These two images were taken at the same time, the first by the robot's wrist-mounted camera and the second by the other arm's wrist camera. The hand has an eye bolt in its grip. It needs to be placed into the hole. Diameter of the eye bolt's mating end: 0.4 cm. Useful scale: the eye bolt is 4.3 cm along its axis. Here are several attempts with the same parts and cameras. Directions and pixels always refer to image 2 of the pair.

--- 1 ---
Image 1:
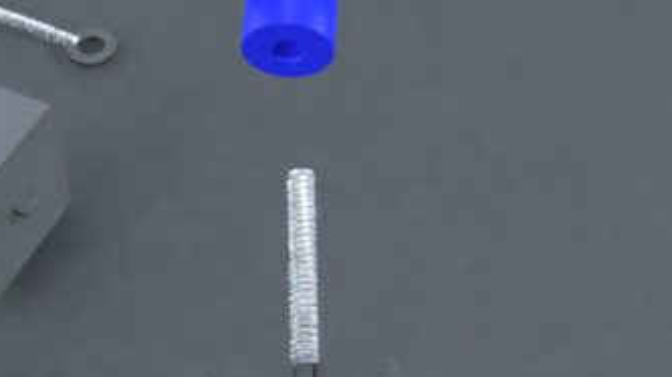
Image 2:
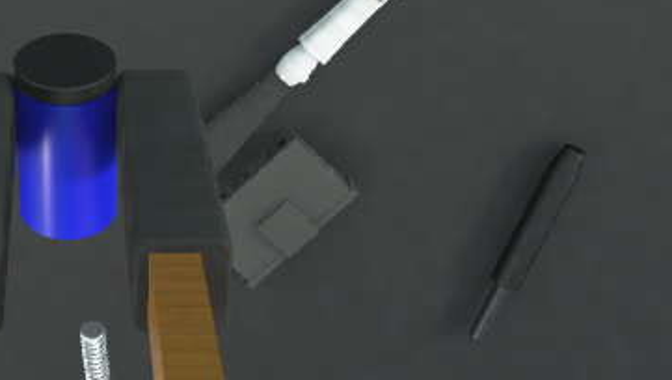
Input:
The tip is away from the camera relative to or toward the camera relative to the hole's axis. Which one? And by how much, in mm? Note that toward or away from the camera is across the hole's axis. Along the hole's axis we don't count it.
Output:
Toward, 1.8 mm
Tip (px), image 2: (92, 329)
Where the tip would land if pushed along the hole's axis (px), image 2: (91, 214)
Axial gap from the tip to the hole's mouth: 22.3 mm

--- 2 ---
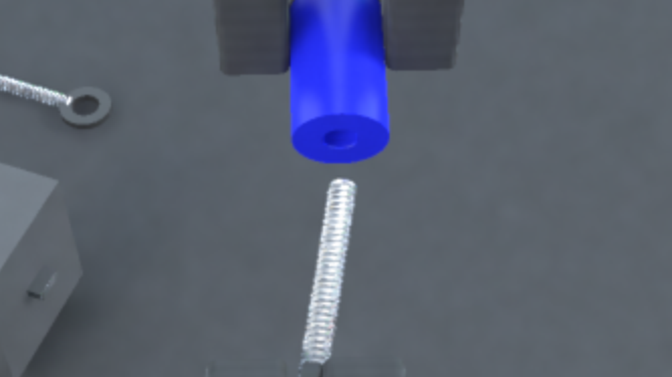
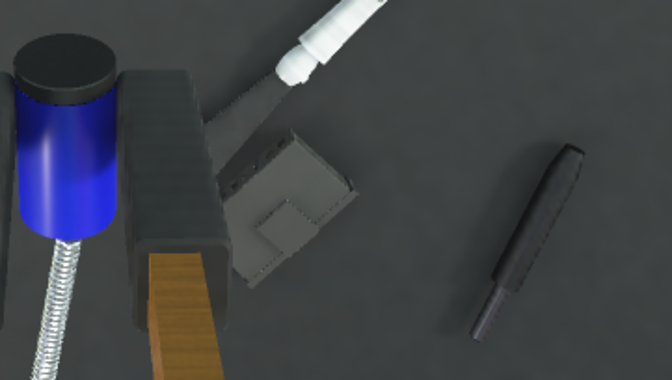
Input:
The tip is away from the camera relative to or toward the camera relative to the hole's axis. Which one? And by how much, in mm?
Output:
Away, 1.5 mm
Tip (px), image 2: (69, 236)
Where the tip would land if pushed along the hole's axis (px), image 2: (68, 199)
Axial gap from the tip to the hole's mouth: 6.8 mm
